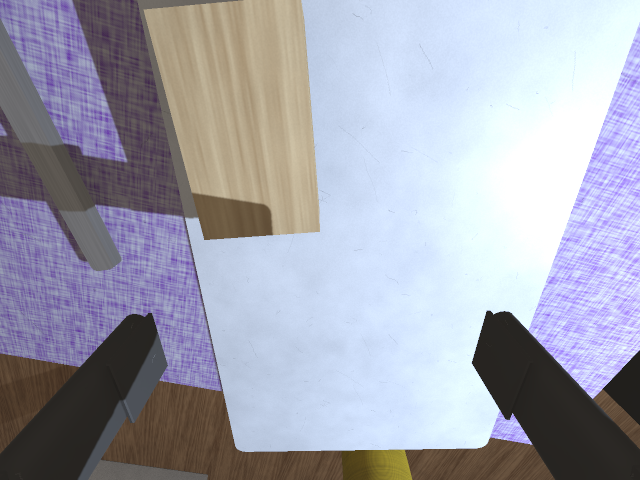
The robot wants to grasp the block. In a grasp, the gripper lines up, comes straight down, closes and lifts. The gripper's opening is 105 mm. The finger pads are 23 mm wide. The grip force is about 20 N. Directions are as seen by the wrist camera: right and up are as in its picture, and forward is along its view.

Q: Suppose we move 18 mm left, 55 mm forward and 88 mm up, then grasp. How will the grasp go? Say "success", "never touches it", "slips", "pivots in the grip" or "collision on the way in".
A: success

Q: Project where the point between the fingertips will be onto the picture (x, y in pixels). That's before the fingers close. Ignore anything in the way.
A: (284, 133)
